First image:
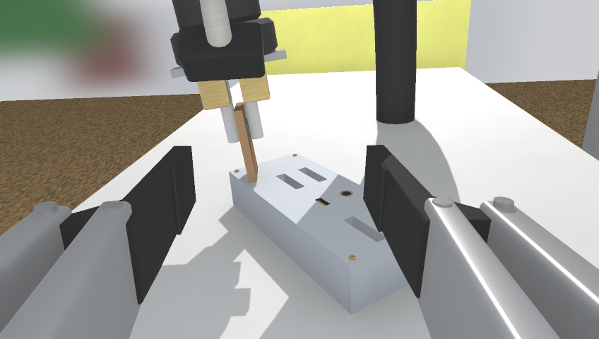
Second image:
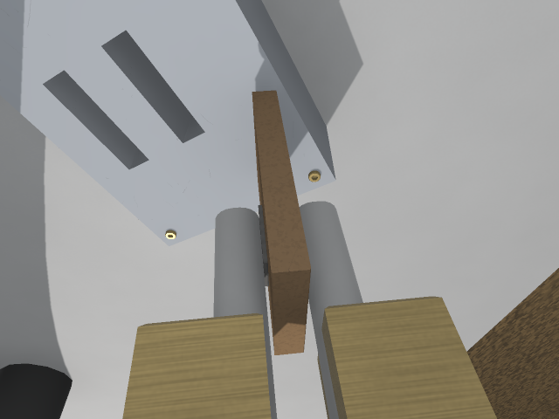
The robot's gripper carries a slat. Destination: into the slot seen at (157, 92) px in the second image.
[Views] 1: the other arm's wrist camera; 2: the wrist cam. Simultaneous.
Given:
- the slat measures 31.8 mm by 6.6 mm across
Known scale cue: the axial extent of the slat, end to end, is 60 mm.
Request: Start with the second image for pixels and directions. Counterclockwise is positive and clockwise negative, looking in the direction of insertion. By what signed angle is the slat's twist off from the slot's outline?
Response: -27°
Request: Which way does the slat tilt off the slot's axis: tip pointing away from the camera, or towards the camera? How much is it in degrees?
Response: 0°
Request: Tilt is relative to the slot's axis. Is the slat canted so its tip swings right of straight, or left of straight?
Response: Left
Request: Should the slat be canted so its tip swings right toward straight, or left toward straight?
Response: Right
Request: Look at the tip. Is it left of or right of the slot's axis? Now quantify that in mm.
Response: 33 mm right
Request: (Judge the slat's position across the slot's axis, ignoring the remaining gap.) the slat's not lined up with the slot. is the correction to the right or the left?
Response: to the left
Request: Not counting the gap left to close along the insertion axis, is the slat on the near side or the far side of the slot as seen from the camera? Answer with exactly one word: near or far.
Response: far
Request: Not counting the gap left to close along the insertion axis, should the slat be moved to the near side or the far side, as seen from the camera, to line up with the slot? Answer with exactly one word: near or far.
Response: near
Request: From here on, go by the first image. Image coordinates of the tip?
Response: (253, 175)
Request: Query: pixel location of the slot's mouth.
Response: (289, 181)
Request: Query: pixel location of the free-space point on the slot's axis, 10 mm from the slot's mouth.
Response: (289, 169)
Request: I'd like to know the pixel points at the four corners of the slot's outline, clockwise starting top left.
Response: (275, 176), (284, 173), (305, 186), (296, 189)
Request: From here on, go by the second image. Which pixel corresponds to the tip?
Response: (266, 139)
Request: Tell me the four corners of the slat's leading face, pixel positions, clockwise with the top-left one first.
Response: (251, 91), (276, 89), (277, 178), (257, 179)
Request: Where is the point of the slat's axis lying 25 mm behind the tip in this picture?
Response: (273, 196)
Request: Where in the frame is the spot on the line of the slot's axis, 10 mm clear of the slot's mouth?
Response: (149, 111)
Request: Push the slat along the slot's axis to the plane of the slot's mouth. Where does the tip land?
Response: (266, 135)
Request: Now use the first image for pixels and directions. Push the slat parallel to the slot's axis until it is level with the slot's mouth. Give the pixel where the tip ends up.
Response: (253, 177)
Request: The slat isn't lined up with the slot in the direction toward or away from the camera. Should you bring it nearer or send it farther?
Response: Nearer
